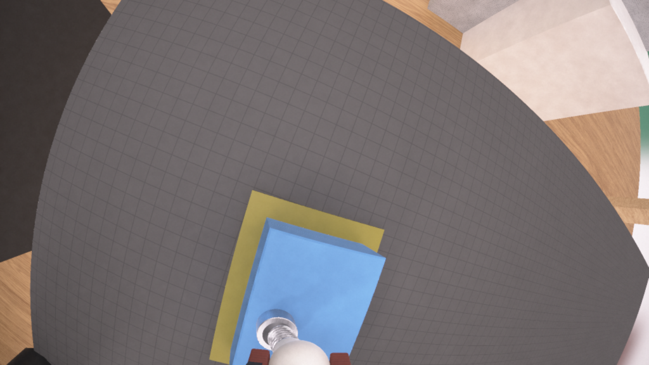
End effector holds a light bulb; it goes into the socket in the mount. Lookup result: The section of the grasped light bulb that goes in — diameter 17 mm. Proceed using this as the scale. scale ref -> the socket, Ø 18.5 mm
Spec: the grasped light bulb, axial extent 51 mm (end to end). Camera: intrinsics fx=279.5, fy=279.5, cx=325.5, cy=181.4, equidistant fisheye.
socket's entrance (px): (277, 335)
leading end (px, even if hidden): (280, 336)
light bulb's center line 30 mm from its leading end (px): (295, 362)
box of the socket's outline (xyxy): [262, 322, 292, 347]
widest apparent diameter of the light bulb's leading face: 25 px
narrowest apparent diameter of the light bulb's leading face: 21 px
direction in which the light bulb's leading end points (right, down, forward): [-0.39, 0.04, 0.92]
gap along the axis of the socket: 3.4 mm
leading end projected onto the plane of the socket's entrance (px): (280, 333)
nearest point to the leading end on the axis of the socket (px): (278, 338)

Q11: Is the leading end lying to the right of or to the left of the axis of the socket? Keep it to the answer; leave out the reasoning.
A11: right

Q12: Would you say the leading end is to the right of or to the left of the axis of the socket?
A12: right

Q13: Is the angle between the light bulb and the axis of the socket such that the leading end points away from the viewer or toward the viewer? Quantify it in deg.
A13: away, 2°

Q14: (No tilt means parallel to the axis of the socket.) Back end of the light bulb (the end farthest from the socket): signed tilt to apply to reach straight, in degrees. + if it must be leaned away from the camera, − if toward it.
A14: 2°

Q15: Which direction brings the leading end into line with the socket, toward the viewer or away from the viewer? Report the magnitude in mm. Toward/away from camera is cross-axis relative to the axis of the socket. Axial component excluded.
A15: away, 0.6 mm

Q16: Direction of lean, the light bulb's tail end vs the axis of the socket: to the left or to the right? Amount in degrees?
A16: right, 9°

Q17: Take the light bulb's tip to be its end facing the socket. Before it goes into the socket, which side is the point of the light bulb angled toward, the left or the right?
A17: It's angled toward the left.
